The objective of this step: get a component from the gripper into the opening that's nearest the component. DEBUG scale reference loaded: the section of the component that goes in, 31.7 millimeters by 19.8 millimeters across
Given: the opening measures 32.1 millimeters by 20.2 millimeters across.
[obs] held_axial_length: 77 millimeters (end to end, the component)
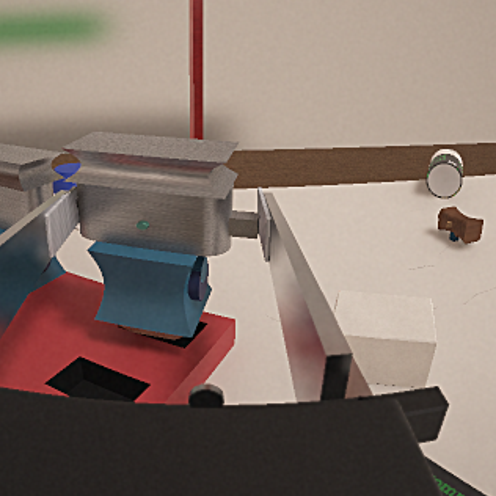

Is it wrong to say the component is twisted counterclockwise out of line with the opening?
No
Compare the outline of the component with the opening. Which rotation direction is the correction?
Clockwise
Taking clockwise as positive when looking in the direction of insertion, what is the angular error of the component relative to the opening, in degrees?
-13°
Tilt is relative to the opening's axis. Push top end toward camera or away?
away
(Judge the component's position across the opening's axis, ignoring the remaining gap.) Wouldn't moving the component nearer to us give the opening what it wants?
No
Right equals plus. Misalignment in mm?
-2.4 mm
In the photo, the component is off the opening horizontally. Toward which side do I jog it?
The right side
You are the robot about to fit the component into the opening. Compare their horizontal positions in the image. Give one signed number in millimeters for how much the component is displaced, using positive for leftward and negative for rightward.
+2.4 mm
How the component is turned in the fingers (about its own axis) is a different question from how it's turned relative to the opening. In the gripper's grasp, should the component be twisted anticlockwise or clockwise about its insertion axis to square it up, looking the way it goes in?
Anticlockwise
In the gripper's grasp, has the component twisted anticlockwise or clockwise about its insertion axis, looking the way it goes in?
Clockwise
